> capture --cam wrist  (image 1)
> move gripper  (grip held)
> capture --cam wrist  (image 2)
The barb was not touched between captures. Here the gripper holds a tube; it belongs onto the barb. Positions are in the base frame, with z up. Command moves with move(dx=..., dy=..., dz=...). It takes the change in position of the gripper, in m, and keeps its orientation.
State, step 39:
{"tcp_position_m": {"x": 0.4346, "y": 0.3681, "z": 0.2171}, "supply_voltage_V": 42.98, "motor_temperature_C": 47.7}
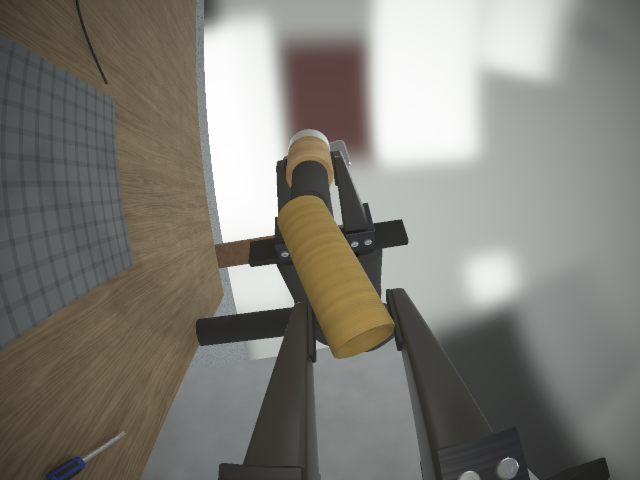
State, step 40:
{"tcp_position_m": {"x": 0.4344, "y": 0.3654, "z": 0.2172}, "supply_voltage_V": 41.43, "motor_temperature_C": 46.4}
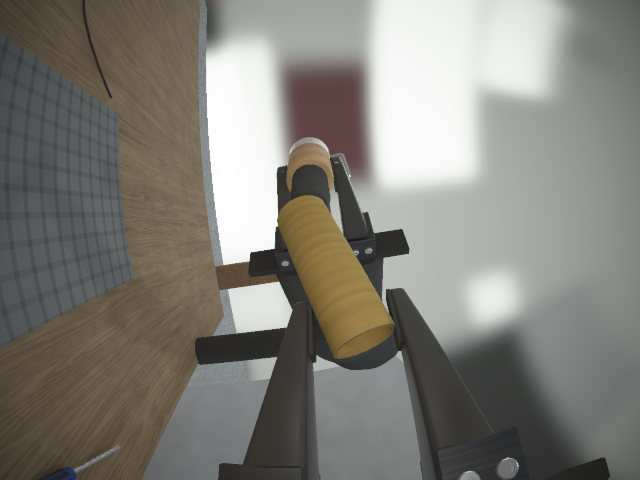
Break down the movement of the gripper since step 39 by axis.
{"x": -0.0002, "y": -0.0027, "z": 0.0001}
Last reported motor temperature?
46.4 C
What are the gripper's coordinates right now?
{"x": 0.4344, "y": 0.3654, "z": 0.2172}
